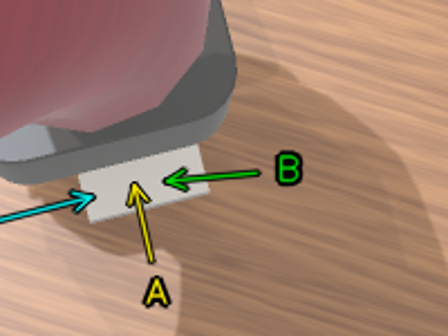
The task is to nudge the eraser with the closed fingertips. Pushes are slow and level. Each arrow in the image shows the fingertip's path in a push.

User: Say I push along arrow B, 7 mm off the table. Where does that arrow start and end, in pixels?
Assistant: From (257, 172) to (167, 181)

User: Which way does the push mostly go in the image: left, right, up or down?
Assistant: left

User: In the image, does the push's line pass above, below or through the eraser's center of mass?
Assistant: Through it

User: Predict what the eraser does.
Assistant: It slides along with almost no turn.
